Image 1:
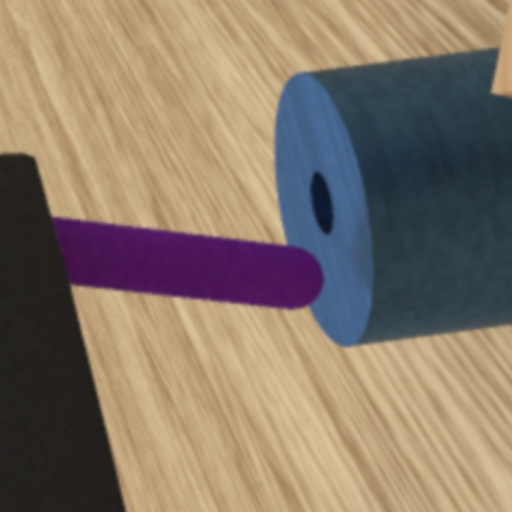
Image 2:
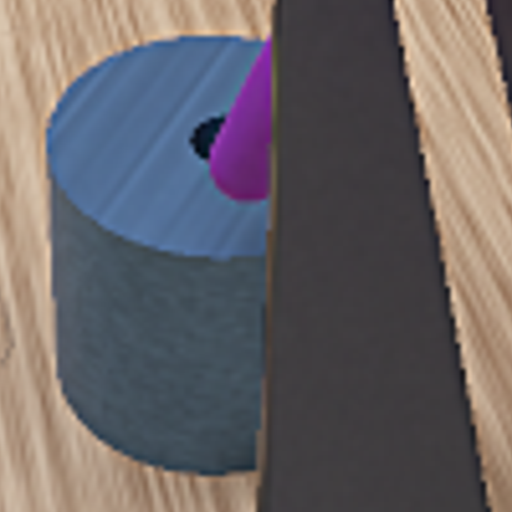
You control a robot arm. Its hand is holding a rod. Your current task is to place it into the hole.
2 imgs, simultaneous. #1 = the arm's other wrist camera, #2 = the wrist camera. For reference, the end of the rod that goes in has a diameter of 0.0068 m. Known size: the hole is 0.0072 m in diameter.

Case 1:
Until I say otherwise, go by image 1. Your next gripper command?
Swing the rod's rear end 13 deg toward the bottom of the picture and 14 deg further from the camera, pivoting on its tip. Shift the rod 0.8 cm toward the top of the picture and 0.8 cm further from the camera. Then guide it straight in.
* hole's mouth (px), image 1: (321, 203)
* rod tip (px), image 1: (318, 281)
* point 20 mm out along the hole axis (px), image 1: (147, 226)
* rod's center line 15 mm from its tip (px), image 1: (191, 266)
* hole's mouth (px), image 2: (230, 141)
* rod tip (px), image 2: (234, 189)
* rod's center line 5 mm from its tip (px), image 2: (256, 148)
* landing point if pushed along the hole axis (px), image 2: (232, 226)
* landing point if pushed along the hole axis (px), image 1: (358, 275)
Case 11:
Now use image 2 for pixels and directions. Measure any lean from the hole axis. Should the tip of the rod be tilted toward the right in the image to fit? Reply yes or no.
yes
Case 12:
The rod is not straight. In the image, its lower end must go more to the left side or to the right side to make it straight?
right
